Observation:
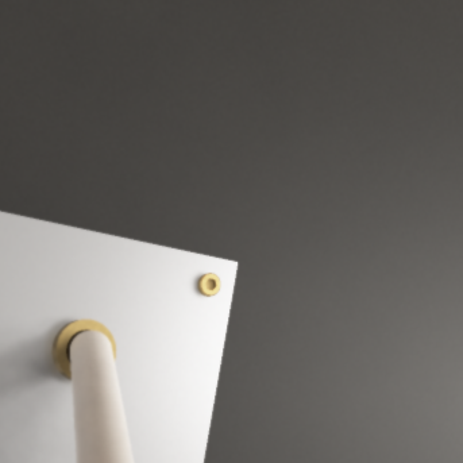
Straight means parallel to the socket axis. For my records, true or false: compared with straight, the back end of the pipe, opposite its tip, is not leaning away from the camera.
True
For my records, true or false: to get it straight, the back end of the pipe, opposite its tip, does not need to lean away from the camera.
False
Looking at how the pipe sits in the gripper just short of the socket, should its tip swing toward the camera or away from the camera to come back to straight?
Its tip should swing 16° toward the camera.
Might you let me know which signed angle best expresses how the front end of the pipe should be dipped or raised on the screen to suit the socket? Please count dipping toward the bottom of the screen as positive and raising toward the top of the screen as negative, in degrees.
+19°
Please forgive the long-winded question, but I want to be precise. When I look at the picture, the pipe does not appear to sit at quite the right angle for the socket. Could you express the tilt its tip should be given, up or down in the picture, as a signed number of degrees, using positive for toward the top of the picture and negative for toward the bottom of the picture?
-19°
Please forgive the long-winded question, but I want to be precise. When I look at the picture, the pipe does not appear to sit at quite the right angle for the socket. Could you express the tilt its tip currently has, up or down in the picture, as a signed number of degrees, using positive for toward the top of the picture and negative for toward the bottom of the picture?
+19°
